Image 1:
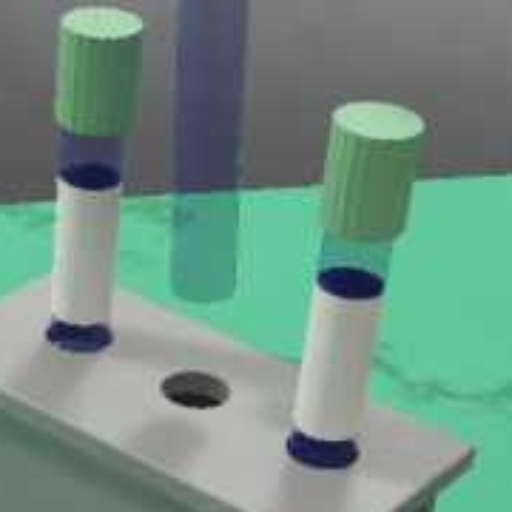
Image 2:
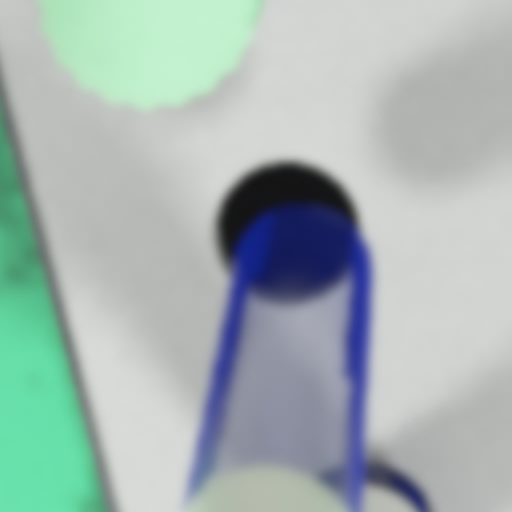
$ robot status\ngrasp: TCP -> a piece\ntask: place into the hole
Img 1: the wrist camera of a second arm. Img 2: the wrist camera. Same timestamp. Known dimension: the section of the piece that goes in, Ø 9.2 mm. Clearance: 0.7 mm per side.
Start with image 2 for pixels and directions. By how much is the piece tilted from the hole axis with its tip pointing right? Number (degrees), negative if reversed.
0.7

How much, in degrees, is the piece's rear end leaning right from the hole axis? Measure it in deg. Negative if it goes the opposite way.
-0.7

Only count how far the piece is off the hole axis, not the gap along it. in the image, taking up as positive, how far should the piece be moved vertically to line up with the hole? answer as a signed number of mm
-1.0 mm

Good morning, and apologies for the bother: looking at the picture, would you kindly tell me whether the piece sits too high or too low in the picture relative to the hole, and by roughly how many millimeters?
Too high, by 1.0 mm

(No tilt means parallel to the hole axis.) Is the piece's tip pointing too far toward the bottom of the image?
No

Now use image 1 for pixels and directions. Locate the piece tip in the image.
[202, 292]

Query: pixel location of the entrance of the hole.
[195, 389]

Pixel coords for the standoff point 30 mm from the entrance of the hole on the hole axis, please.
[217, 205]

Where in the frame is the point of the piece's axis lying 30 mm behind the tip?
[210, 83]

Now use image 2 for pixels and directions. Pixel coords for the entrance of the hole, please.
[287, 233]

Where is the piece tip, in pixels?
[305, 268]

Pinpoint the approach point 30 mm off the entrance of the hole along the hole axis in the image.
[268, 325]

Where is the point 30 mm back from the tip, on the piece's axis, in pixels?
[281, 444]

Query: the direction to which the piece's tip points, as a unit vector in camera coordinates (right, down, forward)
[0.06, -0.25, 0.97]

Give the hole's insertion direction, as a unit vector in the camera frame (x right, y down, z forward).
[0.05, -0.13, 0.99]

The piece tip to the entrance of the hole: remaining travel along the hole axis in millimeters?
17.3 mm

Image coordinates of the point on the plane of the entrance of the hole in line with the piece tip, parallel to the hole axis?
[312, 219]

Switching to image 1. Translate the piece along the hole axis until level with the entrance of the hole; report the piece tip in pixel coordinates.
[190, 396]
